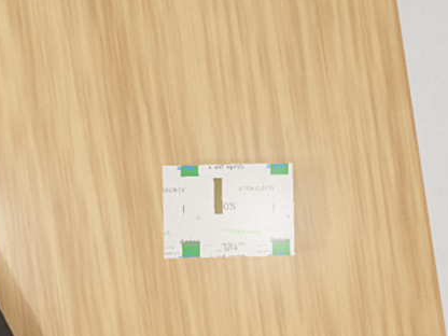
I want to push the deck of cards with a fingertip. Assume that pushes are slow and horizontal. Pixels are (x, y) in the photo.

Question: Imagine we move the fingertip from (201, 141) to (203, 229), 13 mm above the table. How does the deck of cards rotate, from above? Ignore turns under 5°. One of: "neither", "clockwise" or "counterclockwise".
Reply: counterclockwise
